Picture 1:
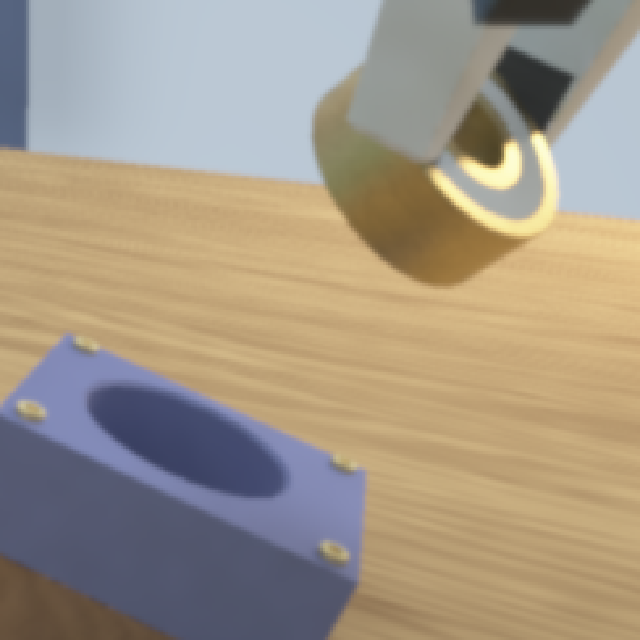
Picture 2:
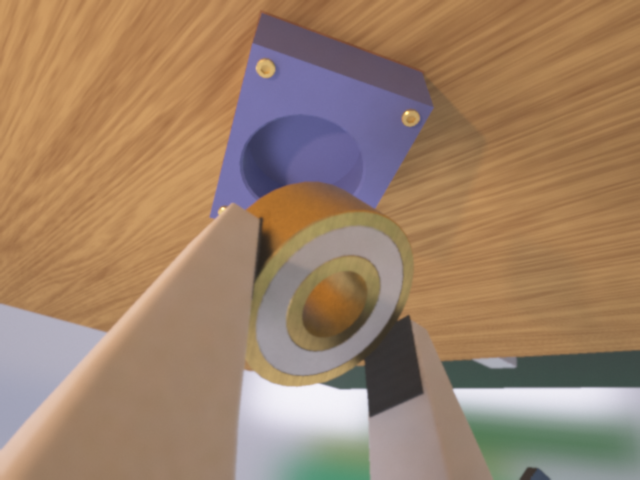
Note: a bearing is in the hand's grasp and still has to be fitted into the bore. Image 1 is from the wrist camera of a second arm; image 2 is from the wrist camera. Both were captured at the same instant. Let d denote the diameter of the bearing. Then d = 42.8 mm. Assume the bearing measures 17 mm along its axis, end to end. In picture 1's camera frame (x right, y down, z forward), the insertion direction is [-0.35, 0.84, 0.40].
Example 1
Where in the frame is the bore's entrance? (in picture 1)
(187, 436)
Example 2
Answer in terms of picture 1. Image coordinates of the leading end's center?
(399, 184)
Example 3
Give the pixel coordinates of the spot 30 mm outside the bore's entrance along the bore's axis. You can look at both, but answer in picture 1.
(251, 301)
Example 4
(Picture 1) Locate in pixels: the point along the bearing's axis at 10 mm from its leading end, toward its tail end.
(441, 153)
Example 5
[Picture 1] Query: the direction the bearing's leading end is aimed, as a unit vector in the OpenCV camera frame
[-0.53, 0.39, 0.75]
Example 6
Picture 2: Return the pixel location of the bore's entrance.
(302, 171)
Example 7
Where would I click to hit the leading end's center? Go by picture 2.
(297, 267)
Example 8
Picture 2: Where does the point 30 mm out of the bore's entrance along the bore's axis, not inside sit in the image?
(298, 228)
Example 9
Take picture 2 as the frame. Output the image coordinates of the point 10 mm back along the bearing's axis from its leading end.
(318, 287)
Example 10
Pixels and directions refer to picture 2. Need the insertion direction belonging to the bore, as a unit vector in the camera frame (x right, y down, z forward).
[0.01, -0.70, 0.72]
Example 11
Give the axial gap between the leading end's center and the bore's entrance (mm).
60.1
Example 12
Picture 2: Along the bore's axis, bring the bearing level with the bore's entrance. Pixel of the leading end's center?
(306, 133)
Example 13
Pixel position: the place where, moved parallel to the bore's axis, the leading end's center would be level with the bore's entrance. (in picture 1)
(259, 462)
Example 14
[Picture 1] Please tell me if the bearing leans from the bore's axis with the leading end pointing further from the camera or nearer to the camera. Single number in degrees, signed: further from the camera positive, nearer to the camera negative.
+26
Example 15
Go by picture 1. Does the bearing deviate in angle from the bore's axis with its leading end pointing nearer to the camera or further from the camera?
Further
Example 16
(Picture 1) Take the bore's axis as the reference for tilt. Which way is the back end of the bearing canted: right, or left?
It's canted right.
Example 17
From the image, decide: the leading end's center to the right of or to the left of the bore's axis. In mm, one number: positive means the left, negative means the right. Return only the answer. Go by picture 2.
-0.2
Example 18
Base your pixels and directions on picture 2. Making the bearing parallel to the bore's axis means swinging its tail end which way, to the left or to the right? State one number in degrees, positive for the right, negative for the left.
-30
